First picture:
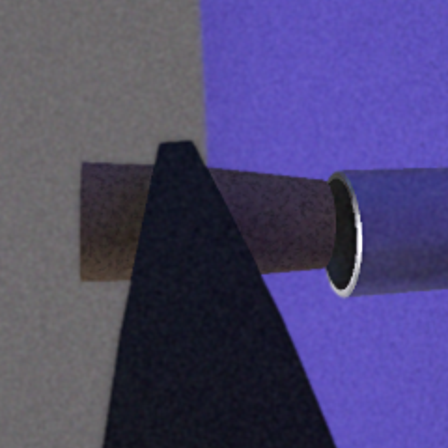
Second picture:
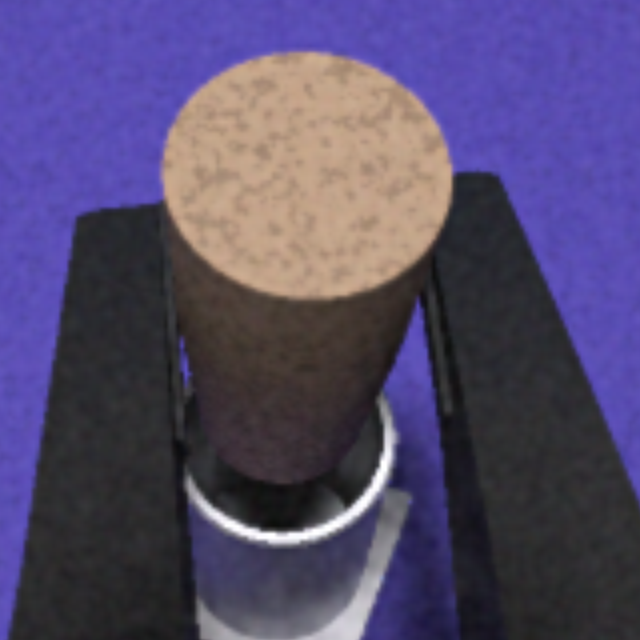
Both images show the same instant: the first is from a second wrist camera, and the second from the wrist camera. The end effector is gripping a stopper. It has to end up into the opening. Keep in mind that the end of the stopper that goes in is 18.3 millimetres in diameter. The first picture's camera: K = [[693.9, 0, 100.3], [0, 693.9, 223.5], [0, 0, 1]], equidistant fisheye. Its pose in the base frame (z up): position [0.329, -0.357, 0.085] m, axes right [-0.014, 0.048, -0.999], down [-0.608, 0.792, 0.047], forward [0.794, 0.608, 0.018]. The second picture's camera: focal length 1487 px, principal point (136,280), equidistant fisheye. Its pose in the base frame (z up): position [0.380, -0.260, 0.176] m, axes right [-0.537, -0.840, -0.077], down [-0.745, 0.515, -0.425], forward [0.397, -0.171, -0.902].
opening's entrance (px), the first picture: (337,234)
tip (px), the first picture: (321,224)
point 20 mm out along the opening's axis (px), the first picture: (220,240)
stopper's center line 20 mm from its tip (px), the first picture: (204,223)
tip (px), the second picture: (282,405)
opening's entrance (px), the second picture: (282,434)
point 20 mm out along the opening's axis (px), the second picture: (286,351)
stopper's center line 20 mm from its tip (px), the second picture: (293,305)
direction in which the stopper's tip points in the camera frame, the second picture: [0.04, 0.47, 0.88]
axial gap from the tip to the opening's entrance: 2.6 mm
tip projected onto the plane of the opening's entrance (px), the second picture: (281,415)
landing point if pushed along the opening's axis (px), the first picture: (336,223)

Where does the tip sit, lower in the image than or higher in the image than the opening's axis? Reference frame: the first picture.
higher

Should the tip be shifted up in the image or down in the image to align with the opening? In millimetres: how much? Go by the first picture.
1.8 mm down

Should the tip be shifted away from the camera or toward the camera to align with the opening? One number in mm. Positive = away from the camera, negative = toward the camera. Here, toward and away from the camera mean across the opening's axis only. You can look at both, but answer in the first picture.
-0.6

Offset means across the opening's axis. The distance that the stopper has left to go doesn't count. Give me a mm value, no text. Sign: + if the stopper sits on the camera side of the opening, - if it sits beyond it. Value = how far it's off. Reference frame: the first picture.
-0.6

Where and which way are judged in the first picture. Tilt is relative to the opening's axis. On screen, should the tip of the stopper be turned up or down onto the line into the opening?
up

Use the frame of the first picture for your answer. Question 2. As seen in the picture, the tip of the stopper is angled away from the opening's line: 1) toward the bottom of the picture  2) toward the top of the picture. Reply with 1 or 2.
1

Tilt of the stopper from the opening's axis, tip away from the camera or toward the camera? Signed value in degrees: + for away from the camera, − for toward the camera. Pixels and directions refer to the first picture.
1
